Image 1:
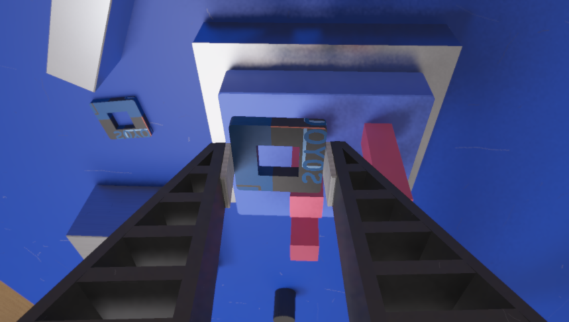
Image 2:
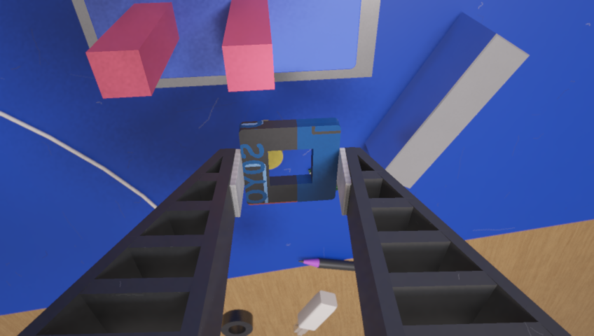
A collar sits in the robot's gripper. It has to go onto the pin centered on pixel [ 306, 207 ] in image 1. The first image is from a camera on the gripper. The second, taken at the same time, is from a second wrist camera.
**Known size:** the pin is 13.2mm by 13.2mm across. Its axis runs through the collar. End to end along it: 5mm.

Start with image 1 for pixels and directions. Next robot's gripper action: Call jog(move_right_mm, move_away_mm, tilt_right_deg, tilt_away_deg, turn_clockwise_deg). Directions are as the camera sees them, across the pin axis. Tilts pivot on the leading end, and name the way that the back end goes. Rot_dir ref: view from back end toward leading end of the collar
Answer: jog(10.9, 31.2, 0, 0, -1)

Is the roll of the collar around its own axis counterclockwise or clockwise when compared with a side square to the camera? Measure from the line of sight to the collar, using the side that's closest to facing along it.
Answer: Counterclockwise
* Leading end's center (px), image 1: (278, 152)
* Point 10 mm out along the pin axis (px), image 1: (306, 228)
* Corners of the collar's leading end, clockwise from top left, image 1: (230, 115), (326, 118), (320, 183), (238, 180)
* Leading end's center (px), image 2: (289, 158)
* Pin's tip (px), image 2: (249, 68)
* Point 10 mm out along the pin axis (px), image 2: (249, 84)
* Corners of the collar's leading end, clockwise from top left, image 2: (238, 121), (338, 116), (332, 190), (247, 195)
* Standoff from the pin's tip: 1.1 mm
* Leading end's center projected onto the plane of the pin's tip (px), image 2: (289, 156)
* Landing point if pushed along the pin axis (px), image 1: (279, 149)
